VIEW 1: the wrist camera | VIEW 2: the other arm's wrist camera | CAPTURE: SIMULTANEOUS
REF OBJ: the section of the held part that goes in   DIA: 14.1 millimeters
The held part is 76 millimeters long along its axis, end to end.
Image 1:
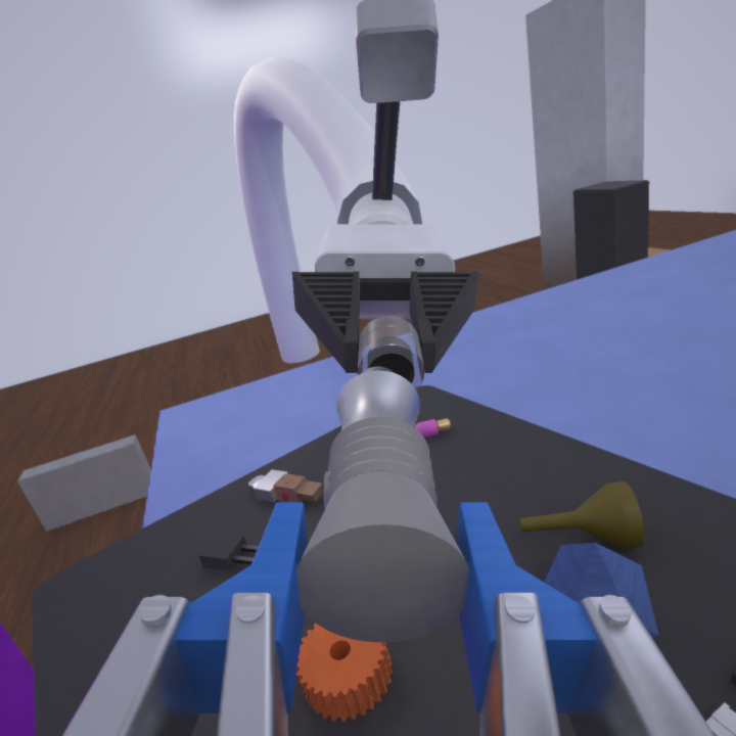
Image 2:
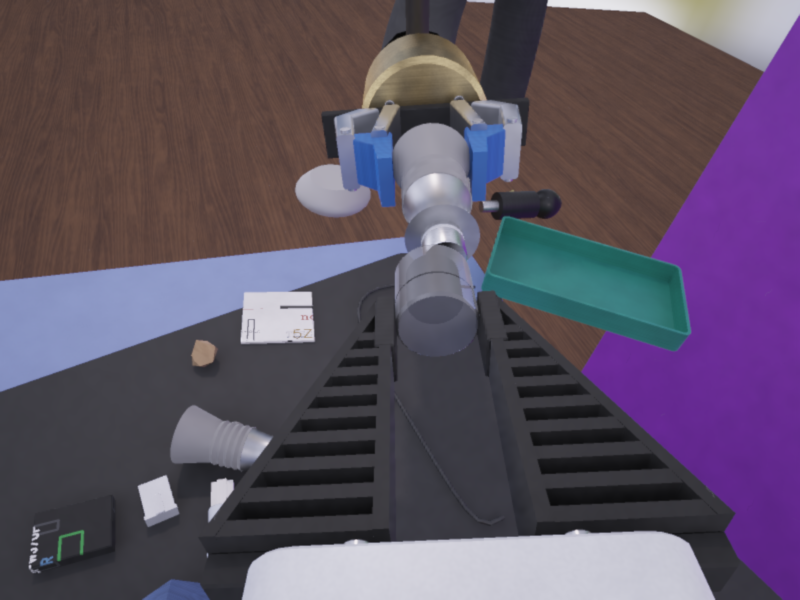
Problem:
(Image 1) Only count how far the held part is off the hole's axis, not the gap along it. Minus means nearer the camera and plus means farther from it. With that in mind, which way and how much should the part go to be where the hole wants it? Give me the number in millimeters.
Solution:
+1 mm
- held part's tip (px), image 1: (377, 384)
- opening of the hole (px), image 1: (391, 374)
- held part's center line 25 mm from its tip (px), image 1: (378, 430)
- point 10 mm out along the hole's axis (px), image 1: (392, 389)
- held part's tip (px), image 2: (445, 260)
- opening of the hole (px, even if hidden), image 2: (432, 276)
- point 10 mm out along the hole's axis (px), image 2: (430, 258)
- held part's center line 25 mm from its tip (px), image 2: (439, 221)
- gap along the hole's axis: 8 mm
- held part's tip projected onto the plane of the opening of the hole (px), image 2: (447, 273)
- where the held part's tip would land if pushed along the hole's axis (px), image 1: (377, 372)
